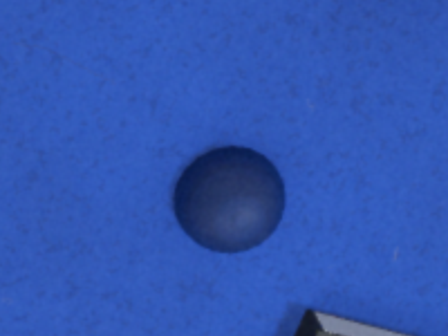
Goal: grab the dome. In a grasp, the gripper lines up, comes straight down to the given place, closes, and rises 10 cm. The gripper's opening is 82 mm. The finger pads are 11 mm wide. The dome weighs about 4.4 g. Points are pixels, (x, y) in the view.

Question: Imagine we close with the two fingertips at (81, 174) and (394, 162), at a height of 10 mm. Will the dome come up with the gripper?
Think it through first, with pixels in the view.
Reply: Way in: clear.
The fingers overlap it by 4 mm from their tips.
They meet a corner or a slope.
That's too steep for friction to hold.
Answer: No
